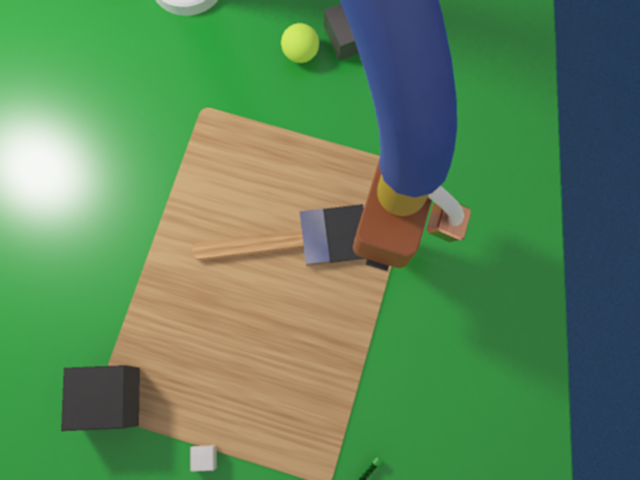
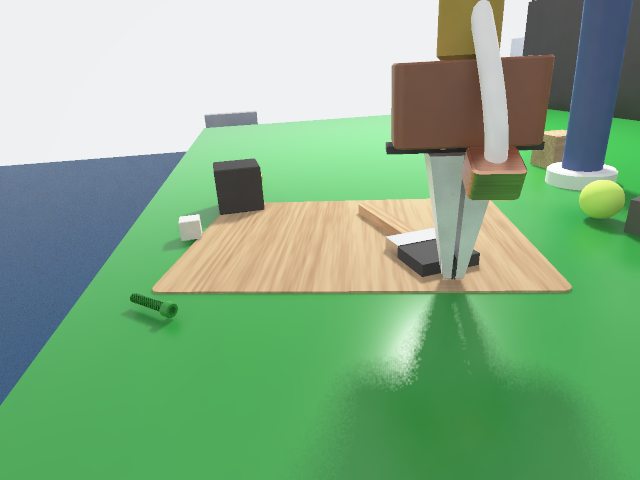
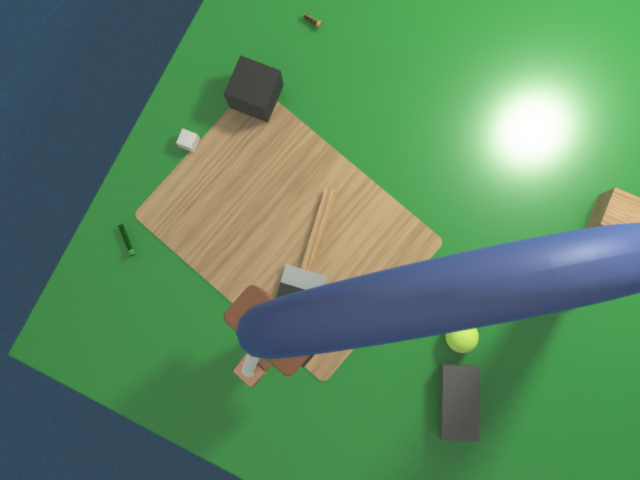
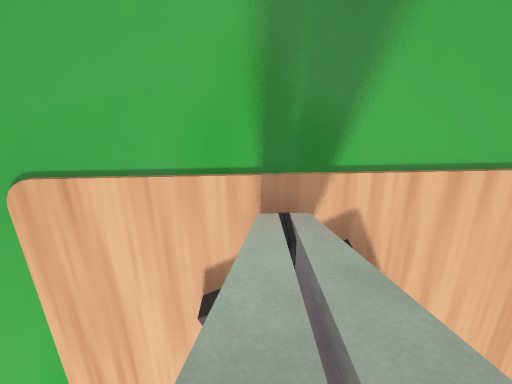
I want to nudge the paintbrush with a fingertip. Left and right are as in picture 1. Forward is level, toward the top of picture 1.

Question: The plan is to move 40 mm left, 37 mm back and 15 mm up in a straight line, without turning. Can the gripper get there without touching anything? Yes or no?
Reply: No
